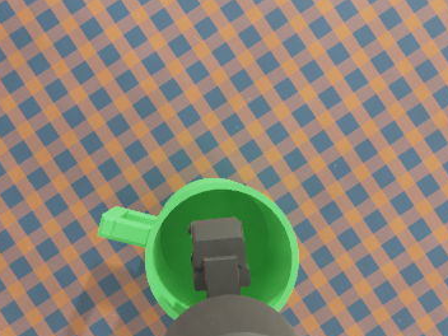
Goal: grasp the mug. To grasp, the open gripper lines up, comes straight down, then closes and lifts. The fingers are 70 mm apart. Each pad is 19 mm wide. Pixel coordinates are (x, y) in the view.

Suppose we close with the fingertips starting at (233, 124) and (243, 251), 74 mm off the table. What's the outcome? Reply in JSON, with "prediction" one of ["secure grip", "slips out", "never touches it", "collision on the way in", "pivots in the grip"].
{"prediction": "secure grip"}
